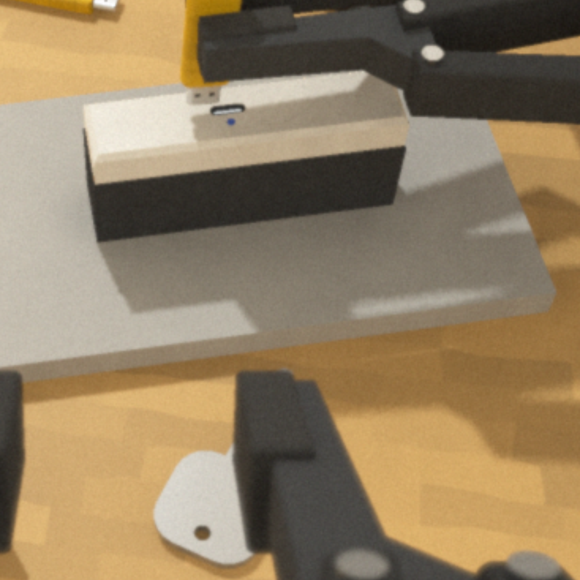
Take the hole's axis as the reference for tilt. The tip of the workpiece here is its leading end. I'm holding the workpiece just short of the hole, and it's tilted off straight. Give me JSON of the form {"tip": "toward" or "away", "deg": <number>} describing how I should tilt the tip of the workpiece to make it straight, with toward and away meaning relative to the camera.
{"tip": "away", "deg": 4}

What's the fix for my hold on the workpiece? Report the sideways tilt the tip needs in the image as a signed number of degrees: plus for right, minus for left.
3°

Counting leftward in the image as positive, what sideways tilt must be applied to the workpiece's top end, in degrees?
3°

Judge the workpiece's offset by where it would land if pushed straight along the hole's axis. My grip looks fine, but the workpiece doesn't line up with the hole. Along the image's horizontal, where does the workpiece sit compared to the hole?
To the left of it.

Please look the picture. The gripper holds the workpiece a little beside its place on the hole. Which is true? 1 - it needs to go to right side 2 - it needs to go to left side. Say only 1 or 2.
1
